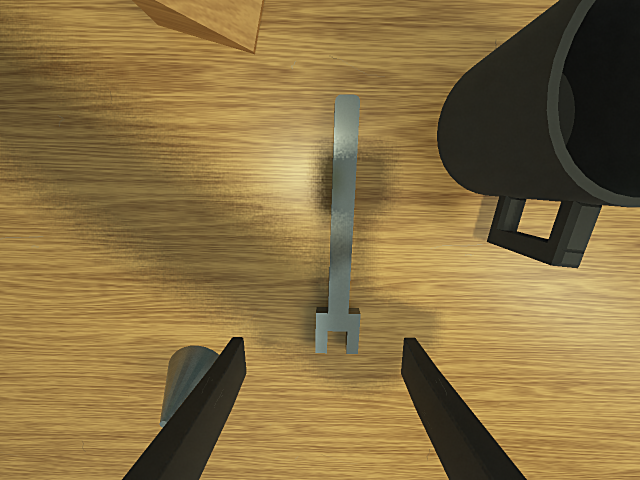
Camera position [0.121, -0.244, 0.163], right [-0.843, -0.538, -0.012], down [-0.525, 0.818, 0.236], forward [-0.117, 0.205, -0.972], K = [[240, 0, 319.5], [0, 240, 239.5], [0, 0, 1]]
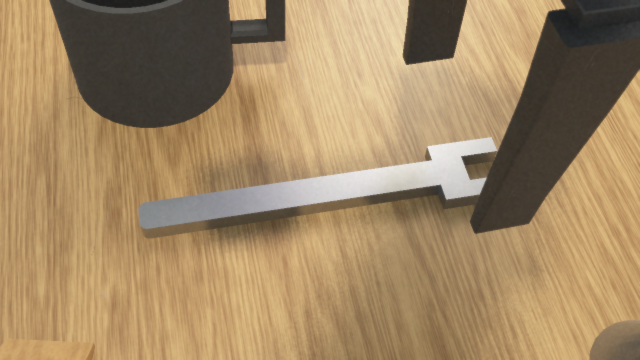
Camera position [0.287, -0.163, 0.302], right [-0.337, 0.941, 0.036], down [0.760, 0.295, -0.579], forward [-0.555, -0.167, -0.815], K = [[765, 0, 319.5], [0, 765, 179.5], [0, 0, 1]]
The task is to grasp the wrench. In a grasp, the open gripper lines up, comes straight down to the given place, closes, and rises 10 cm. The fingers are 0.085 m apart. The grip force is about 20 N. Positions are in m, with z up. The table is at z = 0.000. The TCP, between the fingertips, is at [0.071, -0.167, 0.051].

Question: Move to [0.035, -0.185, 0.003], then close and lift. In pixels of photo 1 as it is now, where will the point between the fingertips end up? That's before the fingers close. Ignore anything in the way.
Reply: [378, 315]

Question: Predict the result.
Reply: A finger hits the wrench on the way in.

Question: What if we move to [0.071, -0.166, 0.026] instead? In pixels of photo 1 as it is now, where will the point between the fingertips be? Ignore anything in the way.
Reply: [322, 329]

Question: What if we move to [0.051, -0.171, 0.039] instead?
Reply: [354, 353]

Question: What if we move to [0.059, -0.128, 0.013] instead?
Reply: [308, 365]

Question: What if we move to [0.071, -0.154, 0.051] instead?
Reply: [311, 373]

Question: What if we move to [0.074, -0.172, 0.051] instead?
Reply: [324, 346]

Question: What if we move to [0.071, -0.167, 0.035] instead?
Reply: [323, 336]

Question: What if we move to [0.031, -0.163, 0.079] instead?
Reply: [392, 447]
